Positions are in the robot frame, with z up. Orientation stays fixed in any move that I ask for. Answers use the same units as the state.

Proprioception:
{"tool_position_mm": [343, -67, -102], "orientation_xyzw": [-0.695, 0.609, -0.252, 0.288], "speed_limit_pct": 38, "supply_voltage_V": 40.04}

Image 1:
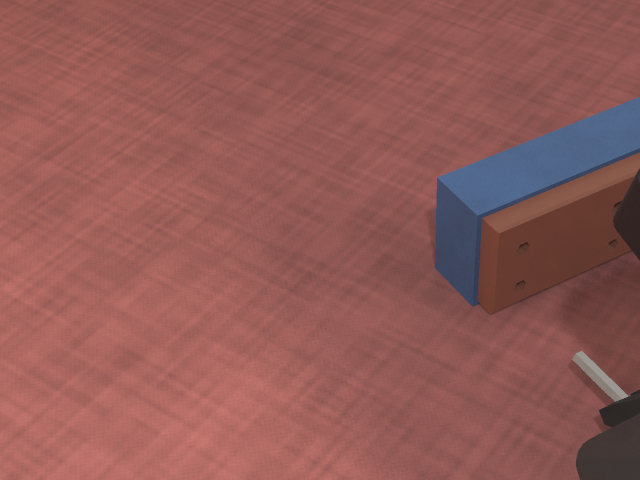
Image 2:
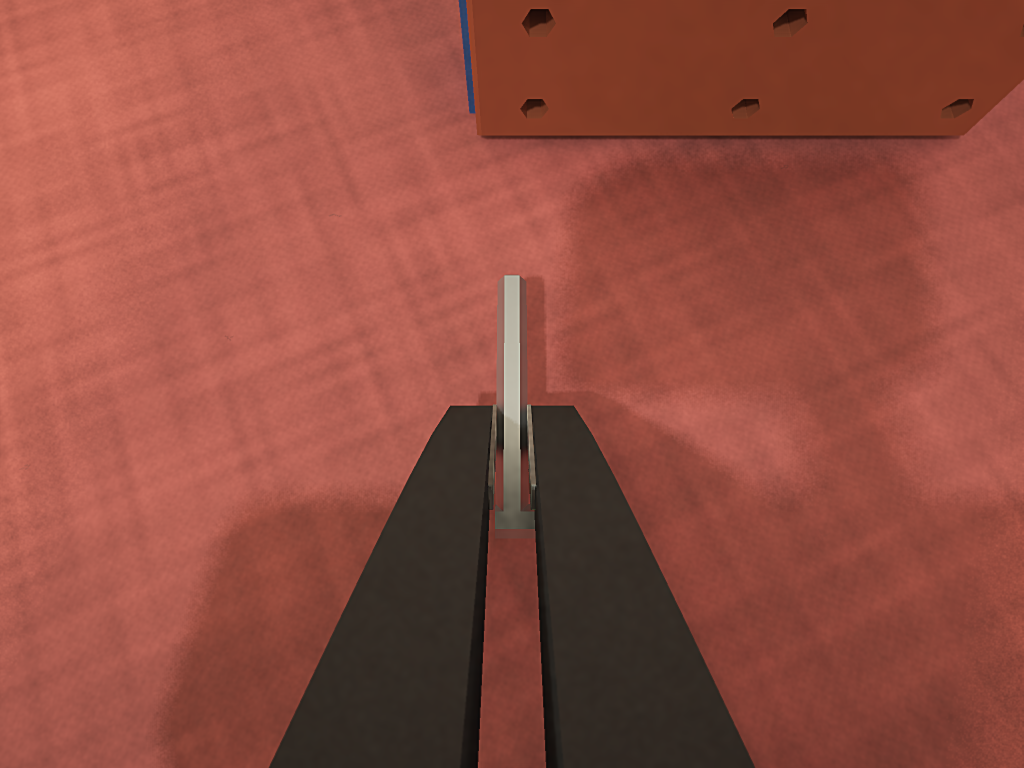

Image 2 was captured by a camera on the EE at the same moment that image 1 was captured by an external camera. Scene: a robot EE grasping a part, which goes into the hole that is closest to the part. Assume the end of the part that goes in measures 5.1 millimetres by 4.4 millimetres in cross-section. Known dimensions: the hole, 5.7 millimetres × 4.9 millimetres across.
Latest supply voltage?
40.04 V

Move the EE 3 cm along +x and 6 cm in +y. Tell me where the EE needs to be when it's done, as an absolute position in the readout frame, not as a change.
[373, -7, -102]
